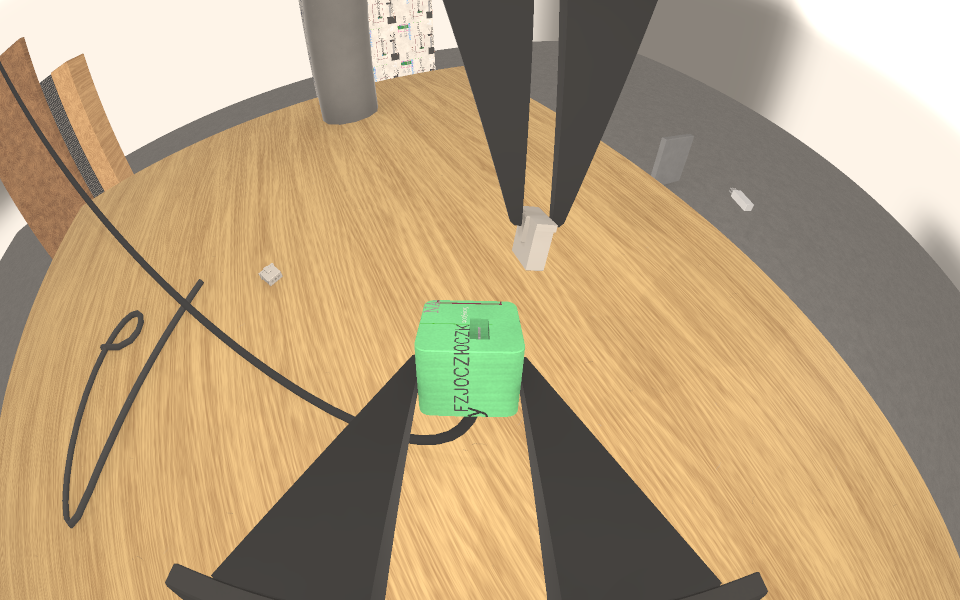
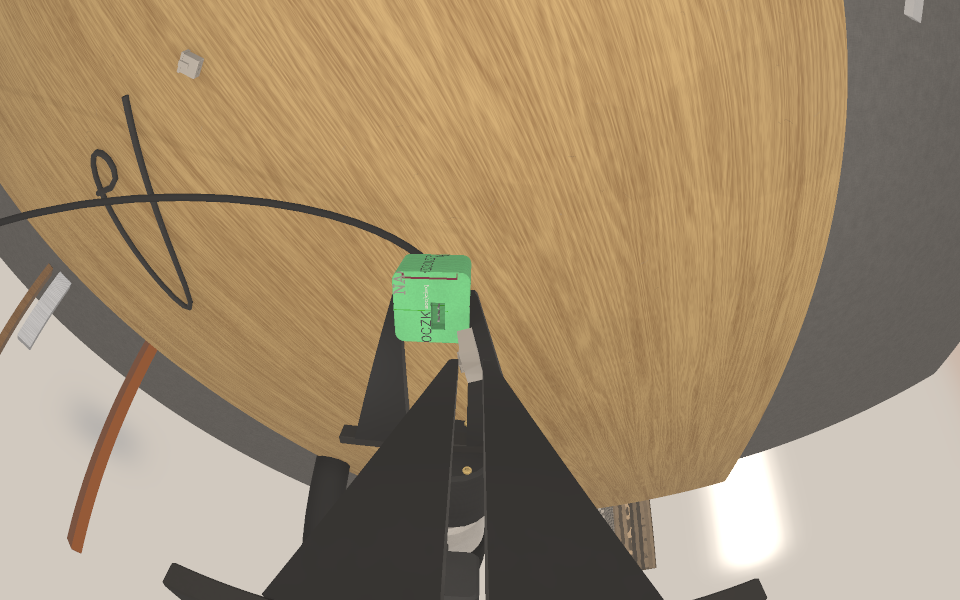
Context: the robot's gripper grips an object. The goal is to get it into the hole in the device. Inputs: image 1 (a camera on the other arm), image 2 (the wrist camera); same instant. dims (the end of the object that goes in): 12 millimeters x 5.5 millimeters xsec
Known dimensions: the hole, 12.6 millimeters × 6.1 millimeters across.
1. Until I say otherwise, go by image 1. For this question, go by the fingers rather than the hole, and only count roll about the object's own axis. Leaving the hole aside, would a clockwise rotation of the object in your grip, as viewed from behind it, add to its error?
No
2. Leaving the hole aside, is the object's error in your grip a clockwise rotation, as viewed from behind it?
No
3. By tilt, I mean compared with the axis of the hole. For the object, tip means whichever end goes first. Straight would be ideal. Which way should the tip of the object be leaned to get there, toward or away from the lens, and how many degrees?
Toward the lens, 6°
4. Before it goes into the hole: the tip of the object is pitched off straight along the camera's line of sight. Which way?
Away from the lens
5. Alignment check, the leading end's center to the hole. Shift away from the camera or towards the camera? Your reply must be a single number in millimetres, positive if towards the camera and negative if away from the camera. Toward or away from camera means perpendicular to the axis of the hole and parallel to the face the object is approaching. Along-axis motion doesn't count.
2.2
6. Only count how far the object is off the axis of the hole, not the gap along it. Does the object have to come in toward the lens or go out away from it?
in
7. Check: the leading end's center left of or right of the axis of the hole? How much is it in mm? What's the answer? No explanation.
right, 13.0 mm
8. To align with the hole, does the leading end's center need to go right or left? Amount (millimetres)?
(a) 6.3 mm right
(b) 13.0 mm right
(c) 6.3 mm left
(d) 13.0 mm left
d
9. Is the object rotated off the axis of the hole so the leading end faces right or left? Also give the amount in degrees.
left, 8 deg
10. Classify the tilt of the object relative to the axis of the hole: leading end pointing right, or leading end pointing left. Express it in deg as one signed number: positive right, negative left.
-8
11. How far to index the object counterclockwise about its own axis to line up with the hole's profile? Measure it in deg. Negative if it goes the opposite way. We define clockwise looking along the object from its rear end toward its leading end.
-14
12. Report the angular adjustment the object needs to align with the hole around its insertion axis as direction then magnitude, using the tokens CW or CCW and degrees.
CW 14
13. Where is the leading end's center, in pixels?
[526, 260]
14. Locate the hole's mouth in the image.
[479, 328]
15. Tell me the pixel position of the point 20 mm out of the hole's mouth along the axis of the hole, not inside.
[481, 268]
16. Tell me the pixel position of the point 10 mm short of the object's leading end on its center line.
[534, 229]
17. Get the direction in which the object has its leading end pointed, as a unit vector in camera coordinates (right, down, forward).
[-0.16, 0.83, 0.54]
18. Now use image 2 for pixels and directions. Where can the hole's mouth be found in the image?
[438, 316]
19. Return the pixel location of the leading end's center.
[467, 341]
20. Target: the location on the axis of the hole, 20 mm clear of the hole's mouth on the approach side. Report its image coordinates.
[433, 339]
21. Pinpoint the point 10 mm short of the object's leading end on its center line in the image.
[470, 358]
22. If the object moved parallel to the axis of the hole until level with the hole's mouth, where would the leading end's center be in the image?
[469, 315]
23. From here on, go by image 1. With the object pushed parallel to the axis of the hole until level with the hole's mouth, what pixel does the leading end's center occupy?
[521, 327]
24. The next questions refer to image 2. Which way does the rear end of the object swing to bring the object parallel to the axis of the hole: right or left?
left
